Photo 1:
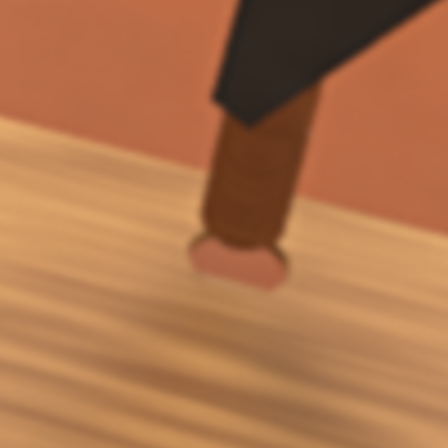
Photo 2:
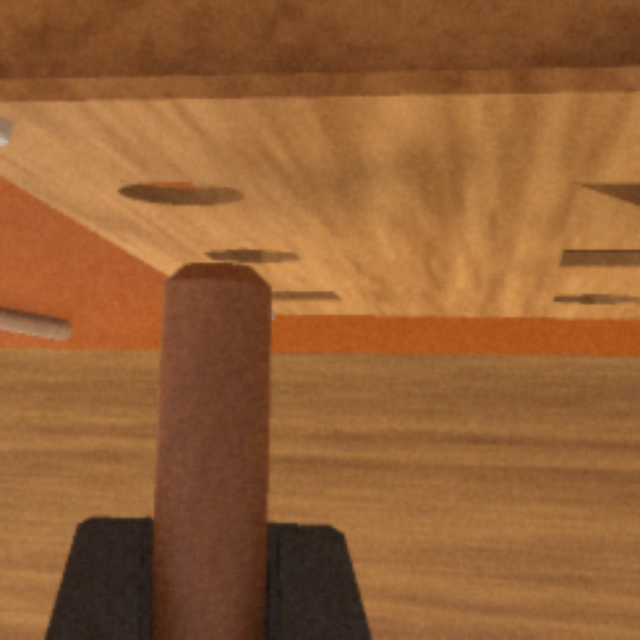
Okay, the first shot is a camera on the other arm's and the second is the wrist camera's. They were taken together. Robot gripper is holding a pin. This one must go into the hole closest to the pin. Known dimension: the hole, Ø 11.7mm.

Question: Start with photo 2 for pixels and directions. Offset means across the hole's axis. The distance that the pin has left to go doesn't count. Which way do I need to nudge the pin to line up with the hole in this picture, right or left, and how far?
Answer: Left, 3.5 mm
